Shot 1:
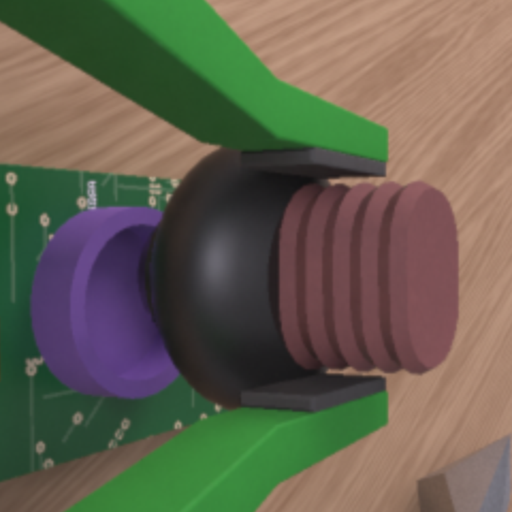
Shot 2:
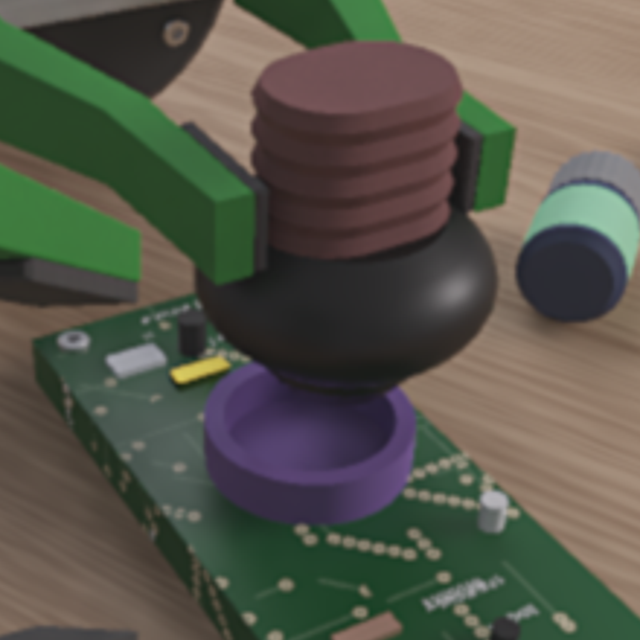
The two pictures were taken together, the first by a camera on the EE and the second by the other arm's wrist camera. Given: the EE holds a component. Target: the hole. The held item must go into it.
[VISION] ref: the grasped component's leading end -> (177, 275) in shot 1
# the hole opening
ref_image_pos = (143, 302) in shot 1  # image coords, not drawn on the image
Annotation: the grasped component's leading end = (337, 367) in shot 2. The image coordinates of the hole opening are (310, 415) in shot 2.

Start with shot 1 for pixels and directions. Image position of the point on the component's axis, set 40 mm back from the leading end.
(403, 277)

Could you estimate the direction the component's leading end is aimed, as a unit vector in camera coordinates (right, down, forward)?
[-0.93, 0.00, 0.37]

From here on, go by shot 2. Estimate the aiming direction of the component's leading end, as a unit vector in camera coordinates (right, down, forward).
[-0.01, 0.78, 0.63]

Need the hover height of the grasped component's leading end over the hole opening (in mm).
7.0 mm

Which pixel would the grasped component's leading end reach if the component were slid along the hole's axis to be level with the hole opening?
(335, 405)

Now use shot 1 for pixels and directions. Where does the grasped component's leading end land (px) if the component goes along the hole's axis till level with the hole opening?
(142, 274)

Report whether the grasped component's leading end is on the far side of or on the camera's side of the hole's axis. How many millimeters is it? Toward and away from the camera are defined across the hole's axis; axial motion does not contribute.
Camera's side, 0.4 mm

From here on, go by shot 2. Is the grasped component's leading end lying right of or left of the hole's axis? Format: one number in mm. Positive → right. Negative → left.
3.6

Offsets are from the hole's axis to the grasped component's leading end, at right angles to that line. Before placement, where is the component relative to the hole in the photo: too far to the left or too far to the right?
It's too far to the right.
